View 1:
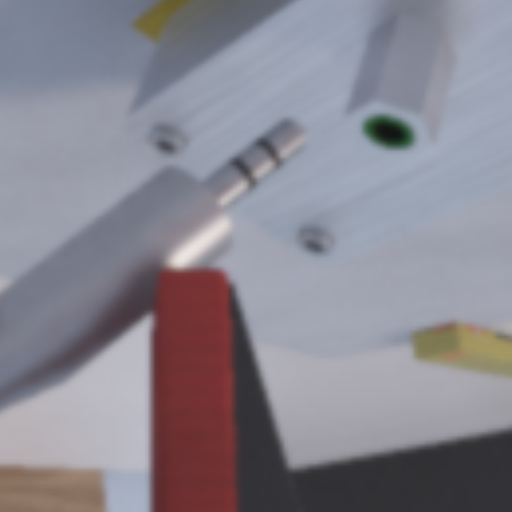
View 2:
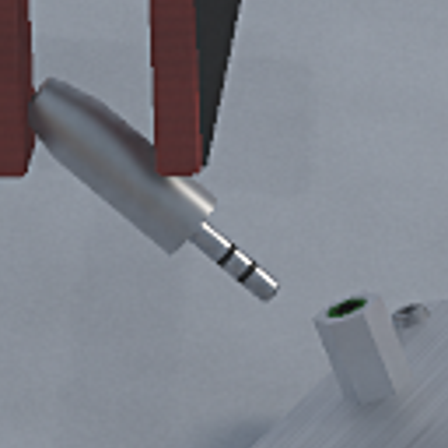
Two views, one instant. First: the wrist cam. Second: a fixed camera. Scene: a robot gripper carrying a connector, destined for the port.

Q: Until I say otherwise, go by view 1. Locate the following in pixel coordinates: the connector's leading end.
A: (297, 130)
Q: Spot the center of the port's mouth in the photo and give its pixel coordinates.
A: (388, 132)
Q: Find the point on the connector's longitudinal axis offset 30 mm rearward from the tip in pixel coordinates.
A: (65, 311)
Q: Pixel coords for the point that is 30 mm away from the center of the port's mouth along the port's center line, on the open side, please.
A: (310, 394)
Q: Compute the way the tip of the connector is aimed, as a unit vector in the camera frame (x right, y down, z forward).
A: [0.74, -0.58, 0.33]
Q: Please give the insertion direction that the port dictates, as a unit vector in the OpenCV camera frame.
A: [0.34, -0.84, 0.43]
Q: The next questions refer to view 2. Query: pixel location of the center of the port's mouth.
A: (346, 307)
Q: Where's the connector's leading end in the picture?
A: (273, 294)
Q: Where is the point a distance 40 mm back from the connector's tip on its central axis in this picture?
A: (42, 99)
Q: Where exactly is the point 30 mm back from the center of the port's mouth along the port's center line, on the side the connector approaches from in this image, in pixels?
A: (264, 102)
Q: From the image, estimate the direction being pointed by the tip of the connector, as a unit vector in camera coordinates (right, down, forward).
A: [0.77, 0.64, 0.04]
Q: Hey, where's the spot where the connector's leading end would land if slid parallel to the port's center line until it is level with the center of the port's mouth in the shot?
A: (285, 323)
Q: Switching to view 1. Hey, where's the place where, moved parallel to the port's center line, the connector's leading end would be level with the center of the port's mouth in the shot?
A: (308, 95)
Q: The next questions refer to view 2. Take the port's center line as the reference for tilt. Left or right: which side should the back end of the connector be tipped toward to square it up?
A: Right
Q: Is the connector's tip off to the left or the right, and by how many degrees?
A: The right, 28°
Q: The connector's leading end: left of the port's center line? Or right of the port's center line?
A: left
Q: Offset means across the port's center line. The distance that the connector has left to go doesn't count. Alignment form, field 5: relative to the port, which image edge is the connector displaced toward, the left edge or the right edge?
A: Left edge
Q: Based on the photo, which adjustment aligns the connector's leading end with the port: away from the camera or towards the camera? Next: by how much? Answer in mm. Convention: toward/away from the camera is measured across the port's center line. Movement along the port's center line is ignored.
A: towards, 3.1 mm
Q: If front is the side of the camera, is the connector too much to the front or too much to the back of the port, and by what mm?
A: Too much to the back, 3.1 mm.
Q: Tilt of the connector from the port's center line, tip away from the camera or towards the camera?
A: towards
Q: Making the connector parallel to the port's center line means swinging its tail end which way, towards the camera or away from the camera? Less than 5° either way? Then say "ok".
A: towards
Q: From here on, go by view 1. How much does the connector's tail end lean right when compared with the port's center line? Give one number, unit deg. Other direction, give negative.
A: -28
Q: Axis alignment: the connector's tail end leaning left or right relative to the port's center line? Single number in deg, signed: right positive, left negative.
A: -28
